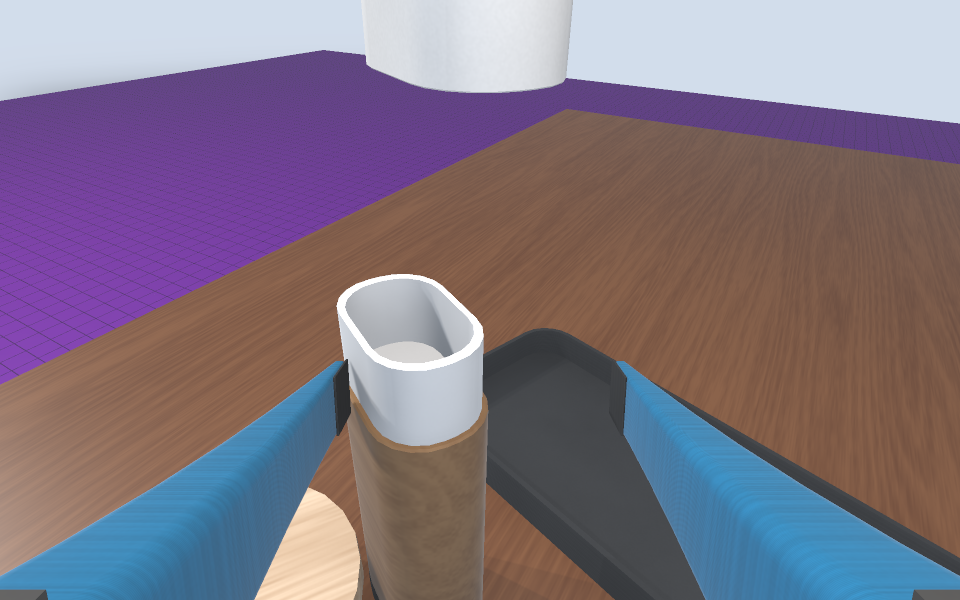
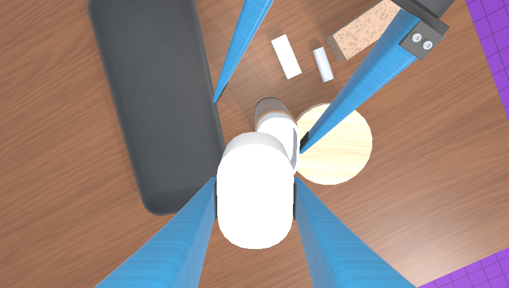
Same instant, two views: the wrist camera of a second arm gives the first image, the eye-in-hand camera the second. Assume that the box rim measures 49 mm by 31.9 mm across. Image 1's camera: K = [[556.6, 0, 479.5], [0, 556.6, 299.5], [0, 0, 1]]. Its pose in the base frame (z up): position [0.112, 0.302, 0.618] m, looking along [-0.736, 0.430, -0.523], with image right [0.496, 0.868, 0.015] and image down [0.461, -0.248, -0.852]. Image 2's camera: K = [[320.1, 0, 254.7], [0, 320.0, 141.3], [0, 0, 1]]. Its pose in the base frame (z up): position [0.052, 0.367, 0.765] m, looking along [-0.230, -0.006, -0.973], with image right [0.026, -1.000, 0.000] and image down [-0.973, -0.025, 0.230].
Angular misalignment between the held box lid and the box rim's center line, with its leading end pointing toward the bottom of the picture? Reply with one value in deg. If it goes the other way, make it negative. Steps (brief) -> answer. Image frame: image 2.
Leading end at (255,178)
20 mm back along its center line: (255,192)
If it were straight, that would be at (255,192)
The difference has a component of 0.0 px toward the bottom of the picture
At about 1.89 px/mm, that's 0.0 / 1.89 = 0.0 mm
Its tail end leans asin(0.0 / 20) = 0° that way
=> 0

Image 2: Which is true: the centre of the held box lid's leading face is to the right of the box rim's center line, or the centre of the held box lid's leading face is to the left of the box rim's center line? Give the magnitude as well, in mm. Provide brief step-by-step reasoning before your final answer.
Leading end at (255,178), box rim at (278,149)
Gap along the axis ≈ 62.1 mm
Pushed straight on, it lands at (255,149)
Its miss has a component of 22.9 px to the left
Scale that way ≈ 1.34 px/mm
Offset = 22.9 / 1.34 = 17.1 mm
=> Left, 17.1 mm

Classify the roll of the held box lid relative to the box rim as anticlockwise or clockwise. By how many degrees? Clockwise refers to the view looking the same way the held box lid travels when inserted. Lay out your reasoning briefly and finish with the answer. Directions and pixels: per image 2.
Across its leading end, its midline runs from (223,178) to (287,178)
Matched to the box rim, that would run from (223,177) to (287,178)
So it's rolled about 1° anticlockwise
=> Anticlockwise, 1°

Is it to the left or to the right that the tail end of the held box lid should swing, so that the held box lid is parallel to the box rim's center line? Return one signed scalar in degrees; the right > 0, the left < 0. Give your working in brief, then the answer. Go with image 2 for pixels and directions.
Leading end at (255,178)
20 mm back along its center line: (255,192)
If it were straight, that would be at (255,192)
The difference has a component of 0.0 px to the right
At about 2.02 px/mm, that's 0.0 / 2.02 = 0.0 mm
Its tail end leans asin(0.0 / 20) = 0° that way
=> 0

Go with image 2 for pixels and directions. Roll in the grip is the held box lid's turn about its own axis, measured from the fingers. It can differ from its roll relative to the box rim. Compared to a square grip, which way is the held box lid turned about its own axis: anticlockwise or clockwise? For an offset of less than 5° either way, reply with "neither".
neither
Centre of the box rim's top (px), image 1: (407,316)
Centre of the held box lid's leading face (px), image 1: (461,70)
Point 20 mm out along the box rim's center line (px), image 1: (403,250)
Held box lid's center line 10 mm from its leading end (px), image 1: (461,21)
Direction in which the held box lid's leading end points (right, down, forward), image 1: [-0.02, 0.85, 0.52]
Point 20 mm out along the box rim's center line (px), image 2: (280,157)
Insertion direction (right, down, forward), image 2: [0.00, -0.23, 0.97]
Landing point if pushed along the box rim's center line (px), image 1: (461,300)
